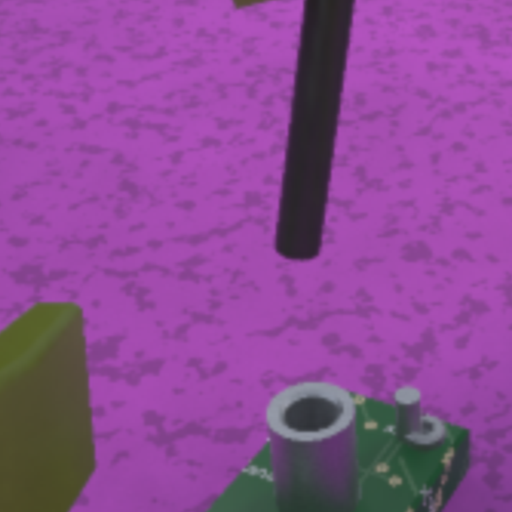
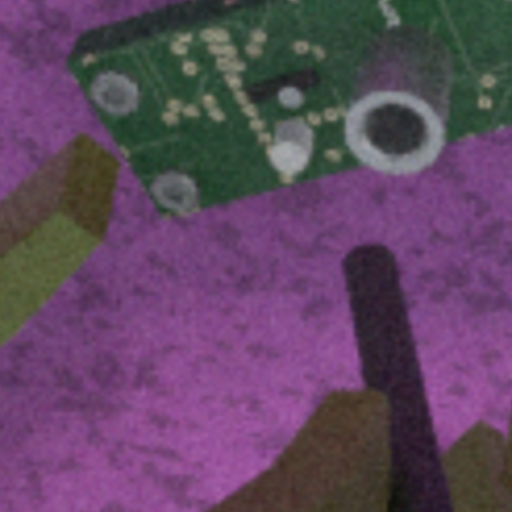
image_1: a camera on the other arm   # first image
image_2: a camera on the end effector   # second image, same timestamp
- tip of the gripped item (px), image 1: (296, 253)
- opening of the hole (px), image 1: (310, 410)
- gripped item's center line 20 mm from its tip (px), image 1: (315, 106)
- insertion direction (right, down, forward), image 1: [0.00, 0.86, 0.52]
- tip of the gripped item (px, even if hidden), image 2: (368, 261)
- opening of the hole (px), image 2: (394, 133)
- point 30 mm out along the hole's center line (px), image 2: (364, 282)
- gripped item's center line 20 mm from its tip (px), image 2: (392, 379)
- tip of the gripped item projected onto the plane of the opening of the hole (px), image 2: (394, 132)
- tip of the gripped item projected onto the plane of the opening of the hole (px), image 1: (310, 410)

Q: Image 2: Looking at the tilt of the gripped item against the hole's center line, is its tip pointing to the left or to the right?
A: left

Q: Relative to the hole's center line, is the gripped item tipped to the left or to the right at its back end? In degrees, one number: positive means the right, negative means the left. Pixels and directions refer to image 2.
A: 14

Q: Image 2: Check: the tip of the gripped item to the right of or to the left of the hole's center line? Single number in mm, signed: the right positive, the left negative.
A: 0.0

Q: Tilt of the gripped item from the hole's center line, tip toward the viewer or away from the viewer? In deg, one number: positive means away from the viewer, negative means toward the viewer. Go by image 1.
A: -8

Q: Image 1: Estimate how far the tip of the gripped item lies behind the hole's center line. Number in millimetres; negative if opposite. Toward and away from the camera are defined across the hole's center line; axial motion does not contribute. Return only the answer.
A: 0.1
